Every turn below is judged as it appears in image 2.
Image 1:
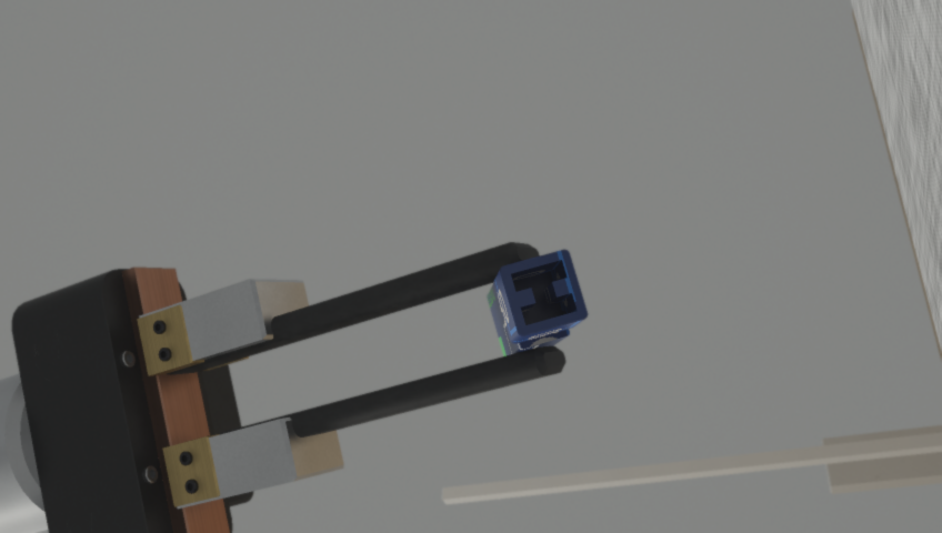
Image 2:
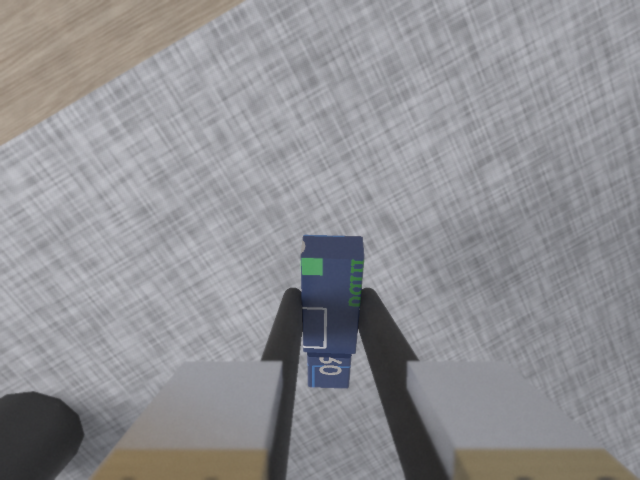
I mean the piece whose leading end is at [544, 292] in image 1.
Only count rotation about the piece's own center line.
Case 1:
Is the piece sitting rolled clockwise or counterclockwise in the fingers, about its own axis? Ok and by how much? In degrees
clockwise, 2 deg
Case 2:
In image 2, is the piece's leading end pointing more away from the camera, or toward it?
away
